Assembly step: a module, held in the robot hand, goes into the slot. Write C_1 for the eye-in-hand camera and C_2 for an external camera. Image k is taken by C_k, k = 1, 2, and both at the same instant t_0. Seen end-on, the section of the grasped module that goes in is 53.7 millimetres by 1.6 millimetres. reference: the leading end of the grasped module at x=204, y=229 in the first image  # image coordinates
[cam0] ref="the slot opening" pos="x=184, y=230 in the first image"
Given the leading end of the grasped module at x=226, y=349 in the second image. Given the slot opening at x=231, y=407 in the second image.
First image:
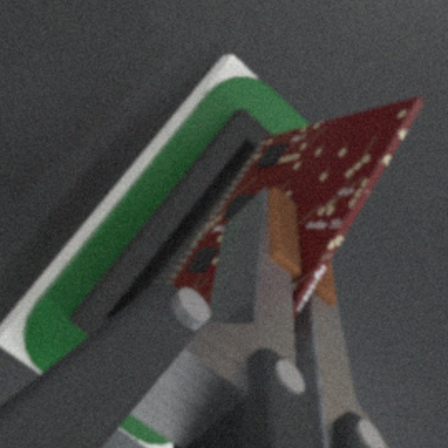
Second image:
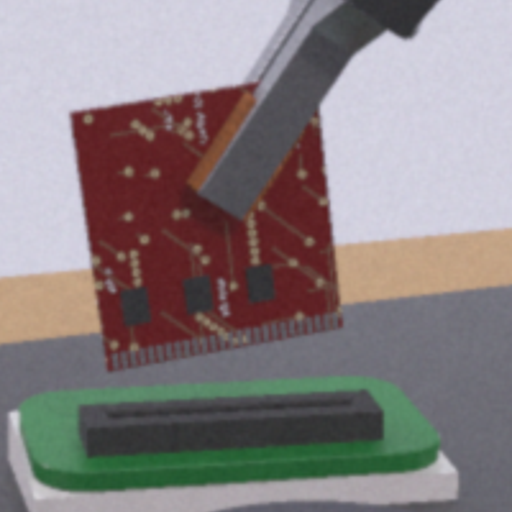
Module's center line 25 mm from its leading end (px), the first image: x=254, y=227
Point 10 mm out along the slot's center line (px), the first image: x=196, y=233
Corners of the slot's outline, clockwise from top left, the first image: x=246, y=138, x=257, y=148, x=117, y=327, x=105, y=318
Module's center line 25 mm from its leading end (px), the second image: x=212, y=240
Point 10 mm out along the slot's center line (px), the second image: x=232, y=365
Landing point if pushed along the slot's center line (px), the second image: x=225, y=408
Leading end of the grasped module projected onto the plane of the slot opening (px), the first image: x=187, y=224
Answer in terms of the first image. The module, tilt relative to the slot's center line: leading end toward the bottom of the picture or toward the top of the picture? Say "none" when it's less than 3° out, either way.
Down
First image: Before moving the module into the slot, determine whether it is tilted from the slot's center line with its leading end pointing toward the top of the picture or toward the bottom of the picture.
Down
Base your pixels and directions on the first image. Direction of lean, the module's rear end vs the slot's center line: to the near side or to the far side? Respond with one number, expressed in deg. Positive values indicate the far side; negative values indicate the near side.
4
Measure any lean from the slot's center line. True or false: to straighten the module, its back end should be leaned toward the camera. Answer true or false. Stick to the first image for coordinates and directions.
true
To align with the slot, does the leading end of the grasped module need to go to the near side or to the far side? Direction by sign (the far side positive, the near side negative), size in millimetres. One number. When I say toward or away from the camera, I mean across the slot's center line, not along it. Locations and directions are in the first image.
-0.4
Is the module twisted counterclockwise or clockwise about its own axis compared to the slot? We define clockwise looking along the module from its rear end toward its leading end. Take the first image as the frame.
Counterclockwise
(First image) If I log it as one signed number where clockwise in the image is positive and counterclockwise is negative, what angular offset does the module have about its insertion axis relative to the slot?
-2°
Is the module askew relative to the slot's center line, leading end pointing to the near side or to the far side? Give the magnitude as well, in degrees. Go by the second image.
0°
